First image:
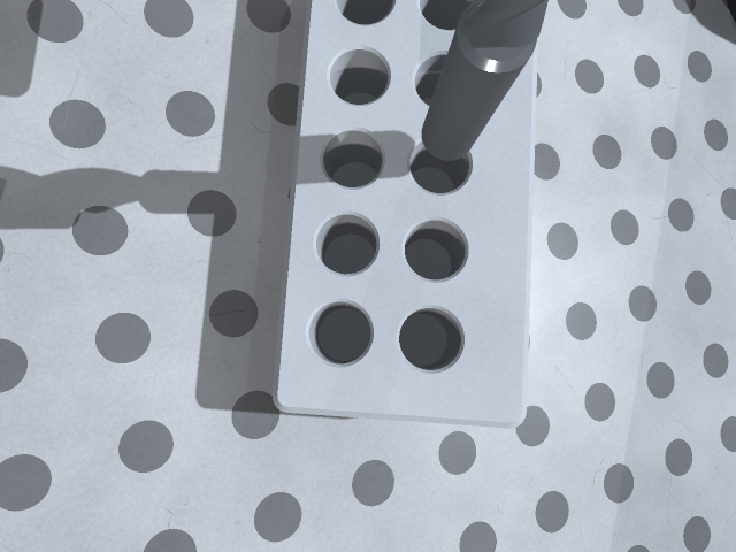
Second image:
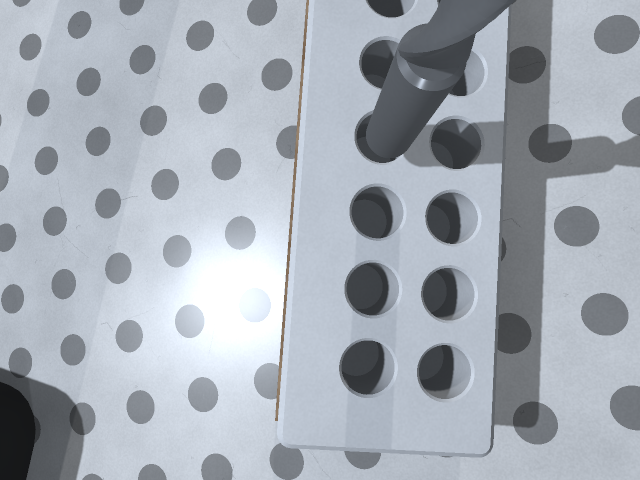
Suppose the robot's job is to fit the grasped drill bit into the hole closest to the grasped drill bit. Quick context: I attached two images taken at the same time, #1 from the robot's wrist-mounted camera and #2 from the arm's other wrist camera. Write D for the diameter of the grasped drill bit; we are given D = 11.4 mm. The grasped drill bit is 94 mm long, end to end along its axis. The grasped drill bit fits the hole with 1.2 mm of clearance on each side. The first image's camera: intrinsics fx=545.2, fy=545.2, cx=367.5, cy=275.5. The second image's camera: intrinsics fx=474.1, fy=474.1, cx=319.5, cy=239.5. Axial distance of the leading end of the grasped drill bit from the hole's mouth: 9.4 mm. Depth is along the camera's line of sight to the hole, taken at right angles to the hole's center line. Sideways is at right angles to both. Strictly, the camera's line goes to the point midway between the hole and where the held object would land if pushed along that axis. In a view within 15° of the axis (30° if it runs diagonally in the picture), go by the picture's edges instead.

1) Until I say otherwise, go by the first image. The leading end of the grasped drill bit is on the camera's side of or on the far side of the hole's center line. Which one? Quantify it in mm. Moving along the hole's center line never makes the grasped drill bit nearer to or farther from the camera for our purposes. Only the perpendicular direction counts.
2.7 mm to the far side

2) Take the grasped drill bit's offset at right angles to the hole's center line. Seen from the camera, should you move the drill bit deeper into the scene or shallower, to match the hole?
Shallower

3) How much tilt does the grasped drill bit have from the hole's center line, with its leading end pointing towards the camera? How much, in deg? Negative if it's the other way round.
-1

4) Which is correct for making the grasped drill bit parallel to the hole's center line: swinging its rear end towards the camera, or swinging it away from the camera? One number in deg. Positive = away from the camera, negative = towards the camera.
+1

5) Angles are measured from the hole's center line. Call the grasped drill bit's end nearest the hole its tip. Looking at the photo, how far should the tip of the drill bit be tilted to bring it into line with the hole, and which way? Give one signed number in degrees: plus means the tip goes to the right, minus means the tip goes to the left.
2°
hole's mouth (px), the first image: x=439, y=163
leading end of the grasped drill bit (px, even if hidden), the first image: x=447, y=136
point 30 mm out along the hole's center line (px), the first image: x=461, y=107
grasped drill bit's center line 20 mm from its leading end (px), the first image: x=466, y=97
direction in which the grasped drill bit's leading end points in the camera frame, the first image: [-0.03, 0.10, 0.99]
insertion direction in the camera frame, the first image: [0.00, 0.12, 0.99]
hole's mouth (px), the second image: x=382, y=136
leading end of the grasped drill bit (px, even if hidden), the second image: x=388, y=136
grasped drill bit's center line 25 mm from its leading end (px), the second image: x=410, y=96
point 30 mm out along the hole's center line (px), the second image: x=410, y=94
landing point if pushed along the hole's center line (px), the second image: x=381, y=147
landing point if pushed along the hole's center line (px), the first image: x=441, y=151
